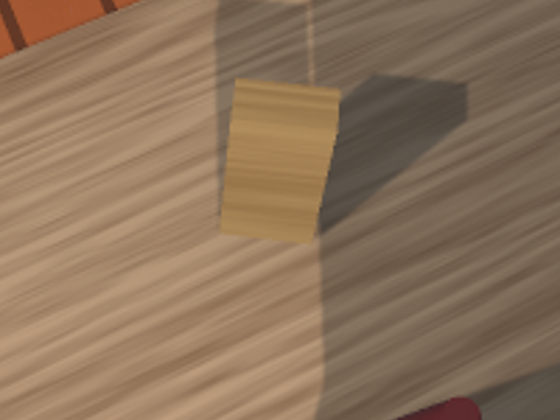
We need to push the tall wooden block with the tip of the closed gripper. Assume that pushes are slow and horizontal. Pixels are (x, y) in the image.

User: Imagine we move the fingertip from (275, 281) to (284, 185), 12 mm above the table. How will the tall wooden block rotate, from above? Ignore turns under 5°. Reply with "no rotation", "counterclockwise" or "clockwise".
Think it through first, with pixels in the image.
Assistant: In the image, it goes mostly up.
The center of mass is at (275, 165). Projected to the push's height, it's at (269, 203).
The push's line passes right of the center of mass.
Pushing up, right of the center of mass, turns it counterclockwise.
Answer: counterclockwise
